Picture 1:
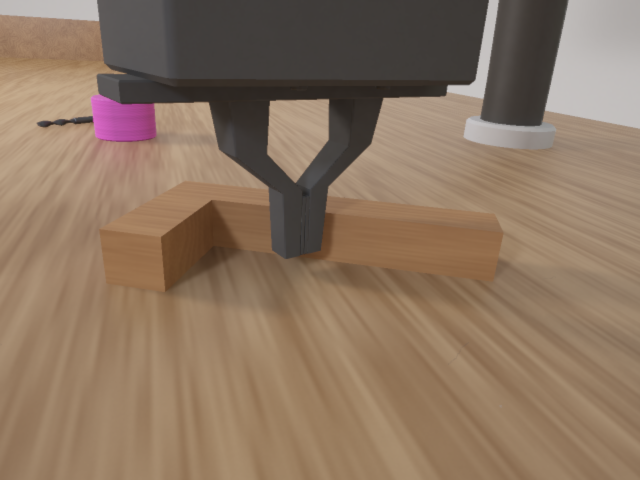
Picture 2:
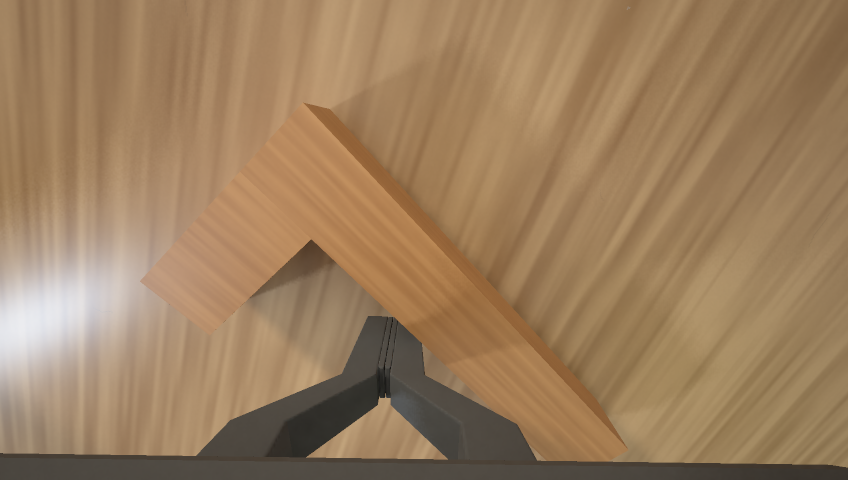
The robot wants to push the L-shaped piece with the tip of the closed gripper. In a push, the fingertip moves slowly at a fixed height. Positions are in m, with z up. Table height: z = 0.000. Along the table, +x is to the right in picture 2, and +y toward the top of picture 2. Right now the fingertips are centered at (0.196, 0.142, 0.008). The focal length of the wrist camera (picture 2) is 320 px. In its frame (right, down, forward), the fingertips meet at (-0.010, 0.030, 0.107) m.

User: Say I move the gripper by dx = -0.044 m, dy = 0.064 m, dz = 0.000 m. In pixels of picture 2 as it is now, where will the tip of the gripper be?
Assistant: (224, 127)

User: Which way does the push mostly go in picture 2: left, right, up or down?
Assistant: up

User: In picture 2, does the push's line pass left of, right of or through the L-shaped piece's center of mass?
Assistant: Left of it

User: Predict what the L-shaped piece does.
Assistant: It slides, and turns clockwise by about 15° (seen from above).
